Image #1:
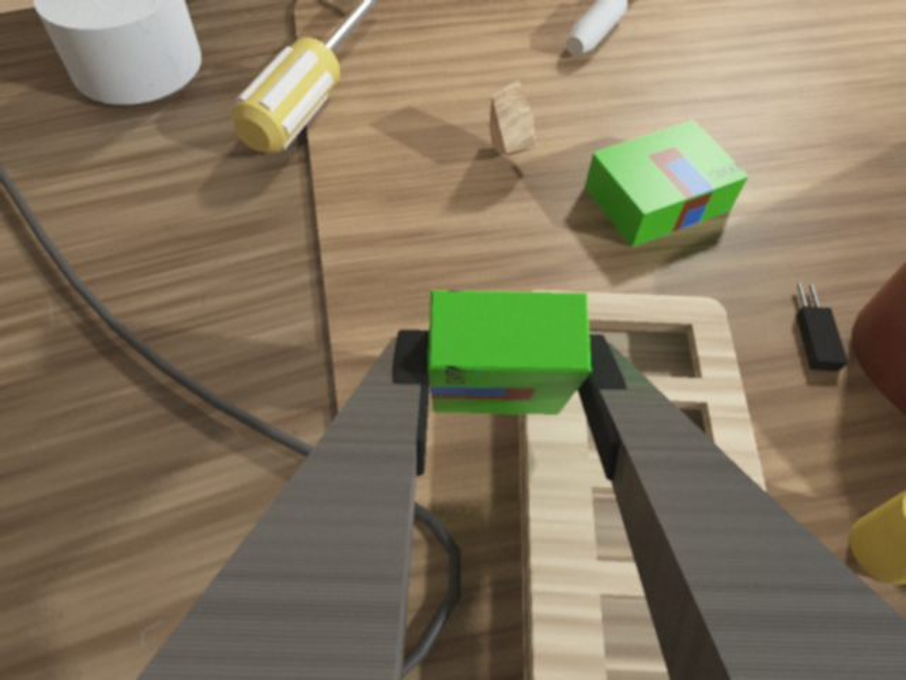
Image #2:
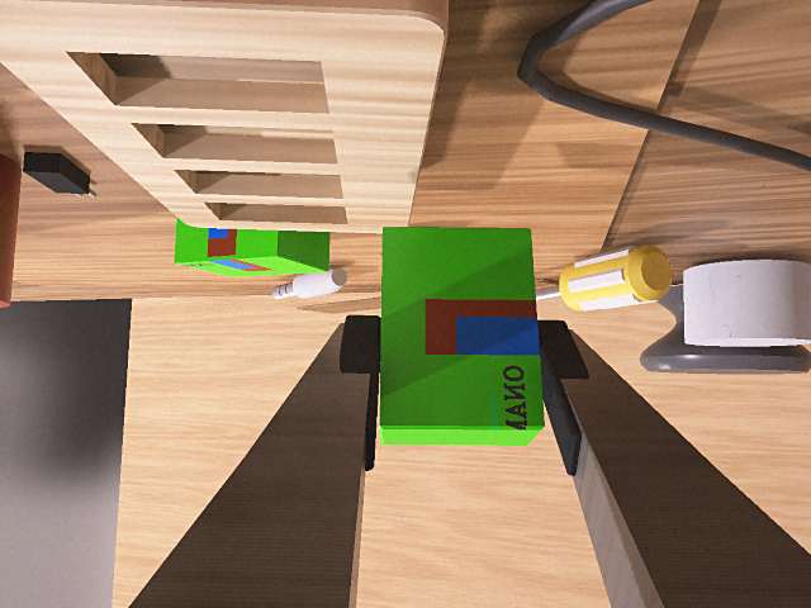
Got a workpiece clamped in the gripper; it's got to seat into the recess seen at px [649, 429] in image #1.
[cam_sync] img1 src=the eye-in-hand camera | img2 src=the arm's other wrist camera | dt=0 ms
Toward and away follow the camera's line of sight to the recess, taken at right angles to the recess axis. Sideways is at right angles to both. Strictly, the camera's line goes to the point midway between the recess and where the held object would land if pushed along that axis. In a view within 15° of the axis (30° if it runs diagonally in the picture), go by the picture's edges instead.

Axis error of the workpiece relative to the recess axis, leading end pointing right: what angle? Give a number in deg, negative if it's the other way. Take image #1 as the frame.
-4.9
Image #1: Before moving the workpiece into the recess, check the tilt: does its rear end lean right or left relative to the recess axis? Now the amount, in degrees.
right, 4.9°
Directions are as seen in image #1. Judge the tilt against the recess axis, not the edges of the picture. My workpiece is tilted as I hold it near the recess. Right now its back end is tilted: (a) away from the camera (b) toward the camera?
b
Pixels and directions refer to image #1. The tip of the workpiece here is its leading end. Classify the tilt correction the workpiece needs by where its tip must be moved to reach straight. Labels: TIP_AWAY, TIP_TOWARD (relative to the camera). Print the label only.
TIP_TOWARD
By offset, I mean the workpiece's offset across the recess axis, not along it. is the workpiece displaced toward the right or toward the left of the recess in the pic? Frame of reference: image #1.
toward the left
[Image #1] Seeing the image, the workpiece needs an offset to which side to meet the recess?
The right
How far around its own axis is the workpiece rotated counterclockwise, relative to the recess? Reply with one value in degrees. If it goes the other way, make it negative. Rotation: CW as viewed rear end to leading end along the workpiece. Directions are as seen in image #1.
+1.3
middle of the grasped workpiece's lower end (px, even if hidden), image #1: (495, 382)
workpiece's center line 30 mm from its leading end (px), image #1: (505, 343)
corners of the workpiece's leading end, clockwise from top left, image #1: (437, 352), (553, 355), (555, 413), (435, 410)
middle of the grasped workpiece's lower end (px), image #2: (453, 243)
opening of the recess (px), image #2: (263, 185)
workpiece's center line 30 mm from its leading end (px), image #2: (457, 391)
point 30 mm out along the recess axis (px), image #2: (256, 343)
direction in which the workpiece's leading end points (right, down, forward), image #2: [0.00, -0.93, 0.37]
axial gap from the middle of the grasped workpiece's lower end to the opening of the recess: 8.9 mm
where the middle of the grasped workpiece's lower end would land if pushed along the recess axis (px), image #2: (454, 199)
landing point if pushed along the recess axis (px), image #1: (492, 400)
